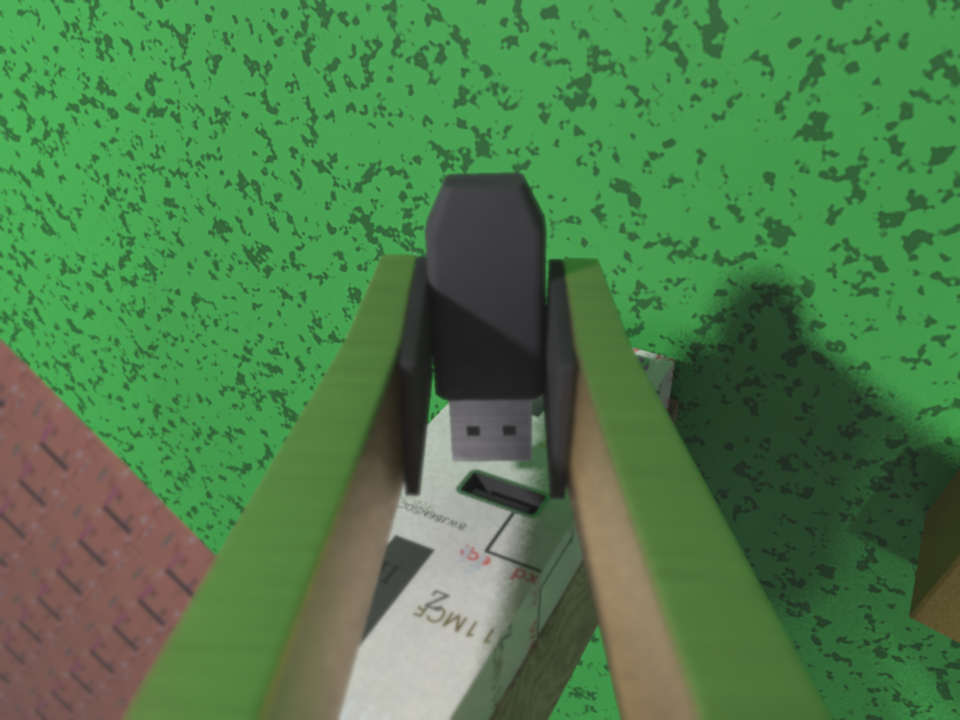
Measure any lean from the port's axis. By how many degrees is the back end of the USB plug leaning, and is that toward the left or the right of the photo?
3°, toward the left.
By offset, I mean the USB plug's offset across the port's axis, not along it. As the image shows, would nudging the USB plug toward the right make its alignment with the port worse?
No
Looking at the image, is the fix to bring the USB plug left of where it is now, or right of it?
The fix is to bring it right.
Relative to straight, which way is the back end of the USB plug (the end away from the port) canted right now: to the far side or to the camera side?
Far side
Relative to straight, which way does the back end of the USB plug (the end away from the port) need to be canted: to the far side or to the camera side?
Camera side
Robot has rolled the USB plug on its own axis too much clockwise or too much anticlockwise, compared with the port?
anticlockwise
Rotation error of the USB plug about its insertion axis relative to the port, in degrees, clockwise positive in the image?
-26
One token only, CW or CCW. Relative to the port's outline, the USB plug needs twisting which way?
CW
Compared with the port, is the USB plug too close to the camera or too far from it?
Too far
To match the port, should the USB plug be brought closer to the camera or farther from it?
Closer
